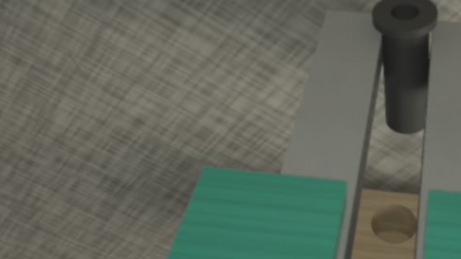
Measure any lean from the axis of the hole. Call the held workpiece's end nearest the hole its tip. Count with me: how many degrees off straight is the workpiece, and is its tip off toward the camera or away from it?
5 degrees, toward the camera.
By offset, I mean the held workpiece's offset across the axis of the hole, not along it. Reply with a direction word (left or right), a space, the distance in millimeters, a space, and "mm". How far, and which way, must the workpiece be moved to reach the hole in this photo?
left 0.8 mm
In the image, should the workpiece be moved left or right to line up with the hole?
Left
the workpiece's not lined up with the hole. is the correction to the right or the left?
to the left
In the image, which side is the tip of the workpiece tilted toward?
Right
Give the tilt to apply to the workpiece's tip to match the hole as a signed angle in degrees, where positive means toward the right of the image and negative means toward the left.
-5°
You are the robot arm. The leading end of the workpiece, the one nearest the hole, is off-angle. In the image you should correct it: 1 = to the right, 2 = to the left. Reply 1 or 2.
2
